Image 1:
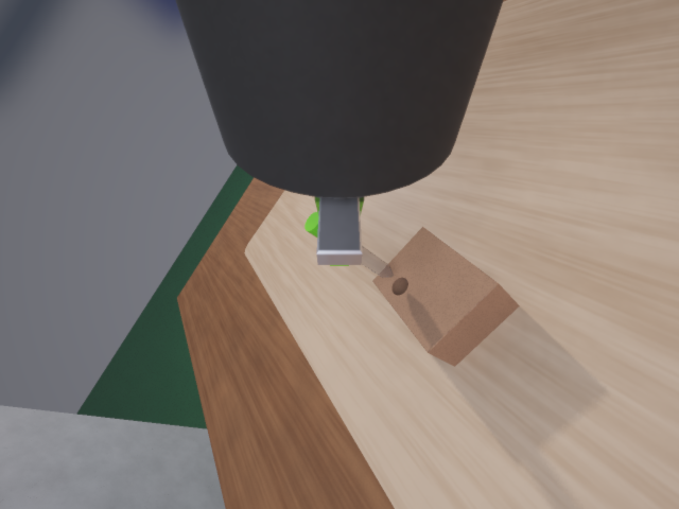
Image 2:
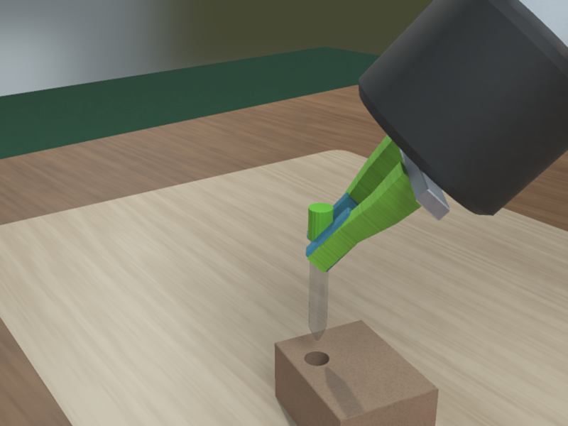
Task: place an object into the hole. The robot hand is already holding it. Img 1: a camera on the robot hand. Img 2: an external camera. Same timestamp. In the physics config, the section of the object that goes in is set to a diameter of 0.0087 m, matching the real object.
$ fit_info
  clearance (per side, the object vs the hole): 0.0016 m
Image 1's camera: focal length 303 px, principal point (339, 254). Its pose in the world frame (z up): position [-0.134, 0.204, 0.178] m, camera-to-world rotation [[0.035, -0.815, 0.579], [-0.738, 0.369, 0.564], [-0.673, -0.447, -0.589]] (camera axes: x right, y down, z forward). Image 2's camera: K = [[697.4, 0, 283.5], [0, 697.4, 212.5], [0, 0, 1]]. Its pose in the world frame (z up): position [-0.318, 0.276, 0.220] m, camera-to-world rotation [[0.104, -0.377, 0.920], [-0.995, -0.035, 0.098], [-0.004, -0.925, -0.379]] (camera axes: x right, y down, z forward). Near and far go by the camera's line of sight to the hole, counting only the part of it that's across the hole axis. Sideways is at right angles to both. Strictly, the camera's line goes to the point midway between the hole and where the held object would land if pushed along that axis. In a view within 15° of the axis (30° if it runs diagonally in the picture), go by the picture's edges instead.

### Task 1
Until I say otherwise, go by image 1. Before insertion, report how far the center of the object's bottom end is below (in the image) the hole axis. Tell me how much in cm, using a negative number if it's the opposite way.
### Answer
-0.26
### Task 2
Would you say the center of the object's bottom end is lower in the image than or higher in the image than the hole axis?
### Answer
higher
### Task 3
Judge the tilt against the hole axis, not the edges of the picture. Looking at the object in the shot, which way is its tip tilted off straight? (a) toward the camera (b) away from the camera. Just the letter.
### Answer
b
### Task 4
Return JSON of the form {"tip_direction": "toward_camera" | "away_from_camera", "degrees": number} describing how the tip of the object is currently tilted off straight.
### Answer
{"tip_direction": "away_from_camera", "degrees": 2}
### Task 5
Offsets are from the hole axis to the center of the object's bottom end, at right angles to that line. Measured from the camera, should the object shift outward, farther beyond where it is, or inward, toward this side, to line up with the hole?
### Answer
Inward
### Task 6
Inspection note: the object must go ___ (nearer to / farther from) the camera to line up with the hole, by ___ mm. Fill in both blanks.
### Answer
Nearer to, 3.1 mm
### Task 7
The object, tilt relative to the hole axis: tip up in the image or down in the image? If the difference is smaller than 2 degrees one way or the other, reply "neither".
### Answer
neither
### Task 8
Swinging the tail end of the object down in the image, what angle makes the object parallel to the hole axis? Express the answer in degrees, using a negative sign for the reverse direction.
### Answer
-1
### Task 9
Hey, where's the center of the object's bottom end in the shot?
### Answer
(391, 275)
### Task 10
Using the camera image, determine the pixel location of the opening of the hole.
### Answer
(399, 286)
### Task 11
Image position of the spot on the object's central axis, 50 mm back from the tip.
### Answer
(337, 238)
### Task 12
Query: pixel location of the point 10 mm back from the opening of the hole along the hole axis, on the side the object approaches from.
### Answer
(390, 279)
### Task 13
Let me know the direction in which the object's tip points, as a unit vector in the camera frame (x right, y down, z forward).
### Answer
[0.67, 0.42, 0.61]
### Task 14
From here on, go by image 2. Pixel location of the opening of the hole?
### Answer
(316, 358)
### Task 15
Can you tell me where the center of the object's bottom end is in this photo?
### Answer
(317, 339)
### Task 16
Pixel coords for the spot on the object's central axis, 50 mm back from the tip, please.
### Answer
(319, 244)
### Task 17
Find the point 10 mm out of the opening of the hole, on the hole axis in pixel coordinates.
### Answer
(317, 340)
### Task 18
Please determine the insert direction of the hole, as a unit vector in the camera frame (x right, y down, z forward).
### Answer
[0.00, 0.93, 0.38]
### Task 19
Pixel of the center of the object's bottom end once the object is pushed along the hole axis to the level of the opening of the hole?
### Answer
(317, 353)
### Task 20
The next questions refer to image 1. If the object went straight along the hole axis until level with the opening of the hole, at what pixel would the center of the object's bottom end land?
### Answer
(399, 280)
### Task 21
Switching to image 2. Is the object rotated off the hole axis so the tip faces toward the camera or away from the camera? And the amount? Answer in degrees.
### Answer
away, 2 degrees
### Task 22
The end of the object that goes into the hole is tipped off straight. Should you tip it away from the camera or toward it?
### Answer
toward
